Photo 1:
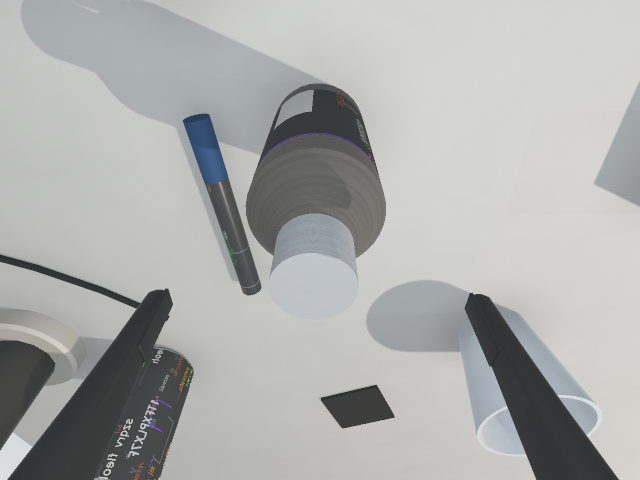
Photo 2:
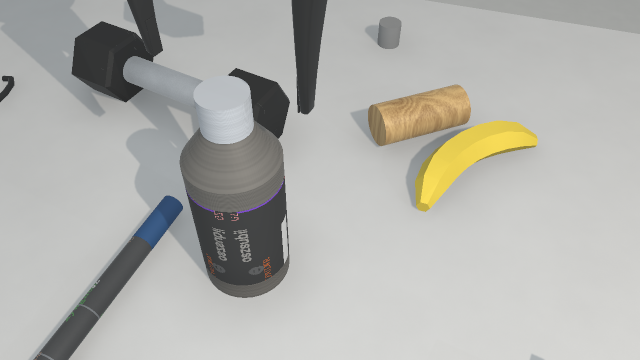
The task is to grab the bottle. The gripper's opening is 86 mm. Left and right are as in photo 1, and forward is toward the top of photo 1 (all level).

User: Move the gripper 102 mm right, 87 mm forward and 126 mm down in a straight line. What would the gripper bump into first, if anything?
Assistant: Nothing
